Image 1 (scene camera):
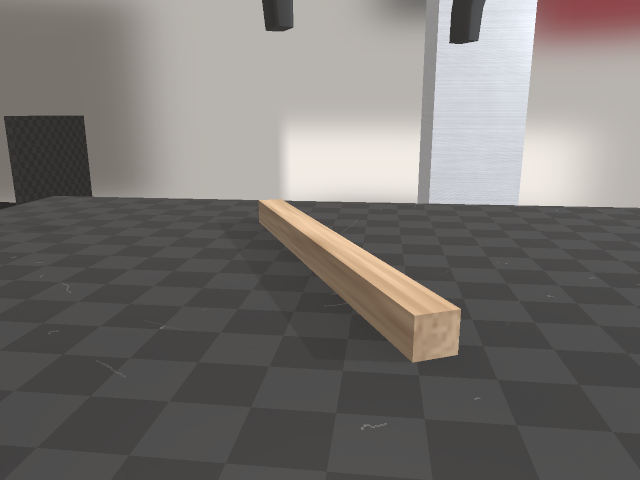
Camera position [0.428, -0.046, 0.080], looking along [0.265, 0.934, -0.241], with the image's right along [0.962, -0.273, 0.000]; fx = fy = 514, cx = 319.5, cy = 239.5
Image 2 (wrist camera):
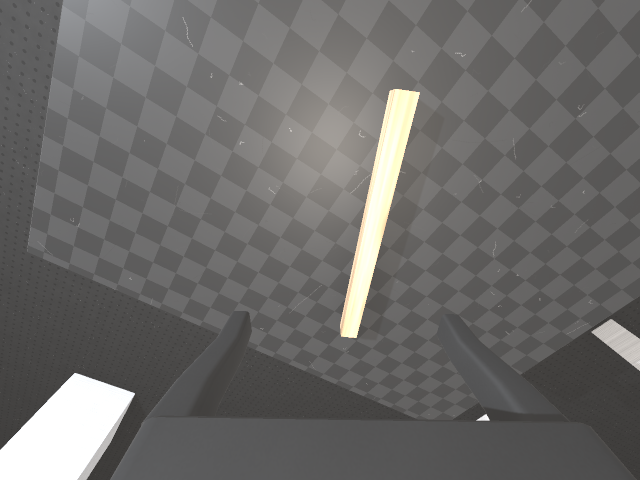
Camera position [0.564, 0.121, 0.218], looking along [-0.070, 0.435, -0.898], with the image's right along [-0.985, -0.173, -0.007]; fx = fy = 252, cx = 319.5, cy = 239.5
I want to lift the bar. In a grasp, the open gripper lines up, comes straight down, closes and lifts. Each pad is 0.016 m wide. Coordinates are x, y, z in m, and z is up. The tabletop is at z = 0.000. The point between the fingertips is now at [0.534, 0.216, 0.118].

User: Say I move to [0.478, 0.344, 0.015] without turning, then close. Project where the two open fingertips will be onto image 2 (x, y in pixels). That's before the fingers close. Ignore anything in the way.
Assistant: [317, 346] and [405, 347]

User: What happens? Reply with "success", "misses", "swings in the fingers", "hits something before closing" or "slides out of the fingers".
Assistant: misses

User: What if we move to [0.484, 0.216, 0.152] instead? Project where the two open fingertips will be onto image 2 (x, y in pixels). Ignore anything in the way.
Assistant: [349, 398] and [585, 402]

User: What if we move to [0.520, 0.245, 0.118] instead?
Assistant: [273, 361] and [444, 364]
